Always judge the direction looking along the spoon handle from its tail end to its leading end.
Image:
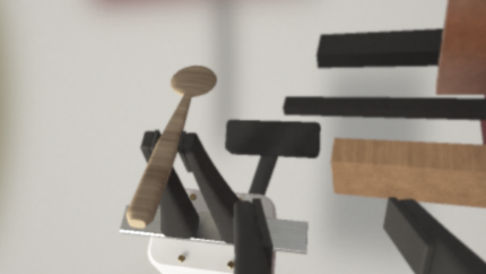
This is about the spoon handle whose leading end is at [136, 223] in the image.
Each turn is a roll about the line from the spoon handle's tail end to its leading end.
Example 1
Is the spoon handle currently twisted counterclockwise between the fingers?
yes
